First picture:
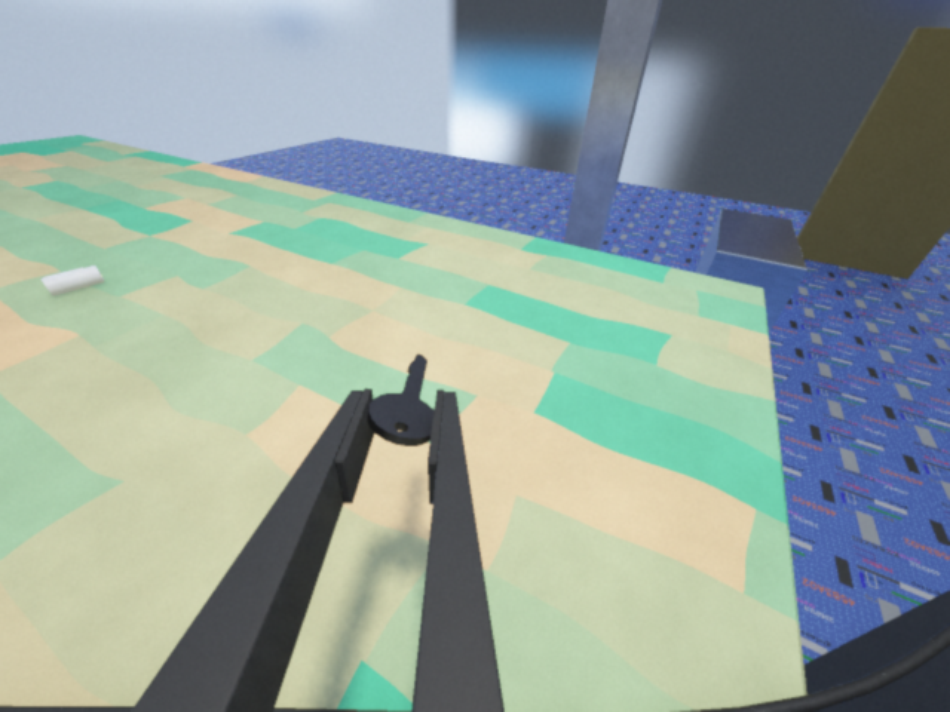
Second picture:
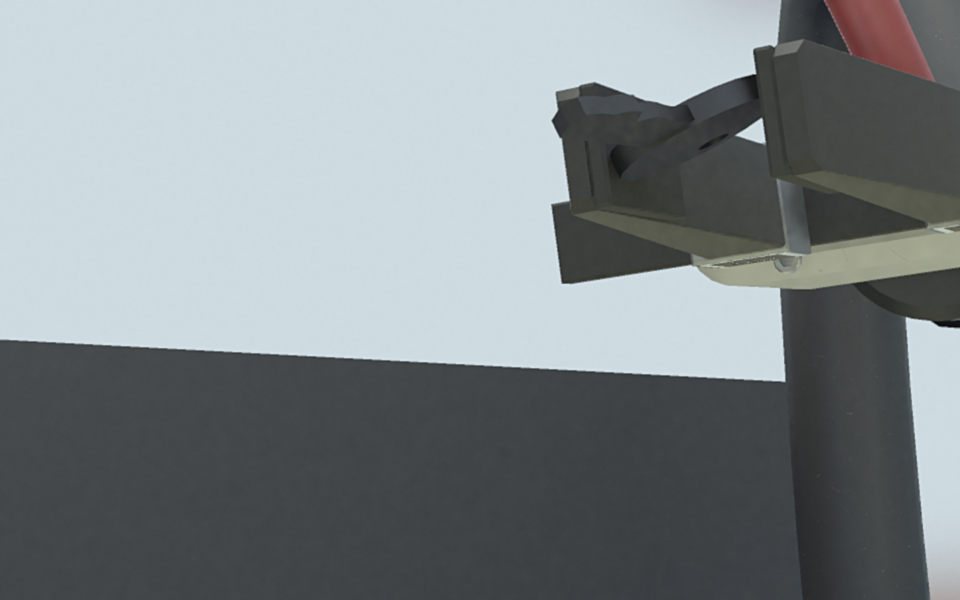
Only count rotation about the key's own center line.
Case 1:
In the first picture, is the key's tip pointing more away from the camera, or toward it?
Away

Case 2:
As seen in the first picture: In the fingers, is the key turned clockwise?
Yes

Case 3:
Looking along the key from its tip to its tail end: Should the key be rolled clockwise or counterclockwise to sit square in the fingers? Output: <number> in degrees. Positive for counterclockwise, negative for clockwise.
-19

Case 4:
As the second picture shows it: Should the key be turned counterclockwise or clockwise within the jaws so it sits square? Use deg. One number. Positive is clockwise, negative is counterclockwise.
19

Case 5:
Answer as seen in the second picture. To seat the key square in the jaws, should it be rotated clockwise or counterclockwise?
Clockwise
